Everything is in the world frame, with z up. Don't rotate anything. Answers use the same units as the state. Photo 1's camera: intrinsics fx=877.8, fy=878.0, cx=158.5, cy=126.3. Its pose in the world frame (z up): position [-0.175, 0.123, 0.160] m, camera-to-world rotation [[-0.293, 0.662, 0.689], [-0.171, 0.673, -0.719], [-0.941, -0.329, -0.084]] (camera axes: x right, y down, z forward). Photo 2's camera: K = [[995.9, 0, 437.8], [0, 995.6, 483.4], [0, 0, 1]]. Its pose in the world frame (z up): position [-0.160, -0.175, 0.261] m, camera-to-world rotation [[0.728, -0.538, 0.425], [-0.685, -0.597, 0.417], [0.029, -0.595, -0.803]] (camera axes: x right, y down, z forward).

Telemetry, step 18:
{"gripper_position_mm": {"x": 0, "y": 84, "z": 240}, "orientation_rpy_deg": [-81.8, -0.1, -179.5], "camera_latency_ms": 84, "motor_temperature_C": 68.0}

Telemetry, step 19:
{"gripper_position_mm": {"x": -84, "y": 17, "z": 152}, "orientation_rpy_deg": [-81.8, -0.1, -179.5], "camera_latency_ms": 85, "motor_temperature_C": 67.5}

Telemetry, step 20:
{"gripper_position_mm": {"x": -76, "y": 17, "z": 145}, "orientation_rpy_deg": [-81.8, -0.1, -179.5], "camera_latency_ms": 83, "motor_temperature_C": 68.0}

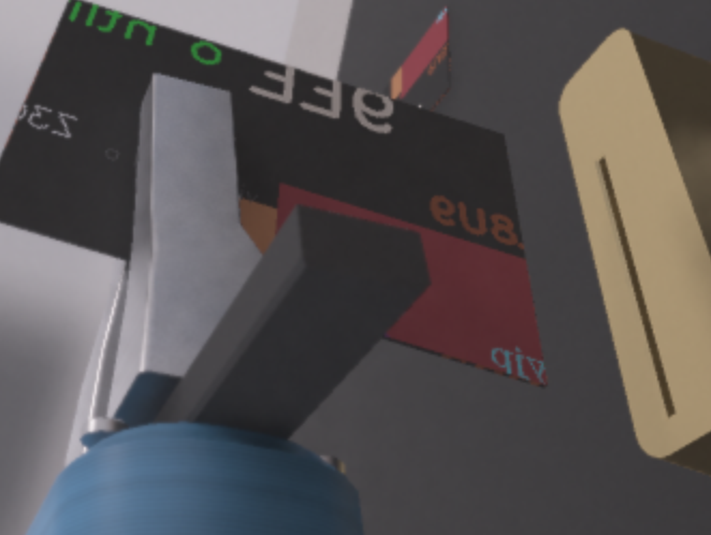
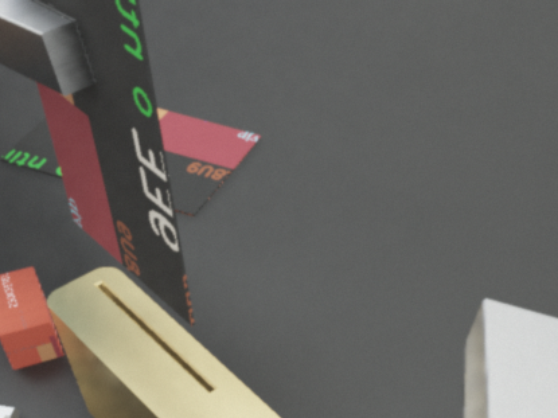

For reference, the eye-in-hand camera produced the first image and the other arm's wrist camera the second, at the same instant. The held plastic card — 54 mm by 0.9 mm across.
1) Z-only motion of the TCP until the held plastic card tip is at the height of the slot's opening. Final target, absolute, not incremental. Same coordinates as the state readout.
{"x": -76, "y": 17, "z": 125}

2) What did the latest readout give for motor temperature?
68.0 C

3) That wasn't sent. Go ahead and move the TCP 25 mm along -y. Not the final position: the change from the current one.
{"x": 0, "y": -25, "z": 0}
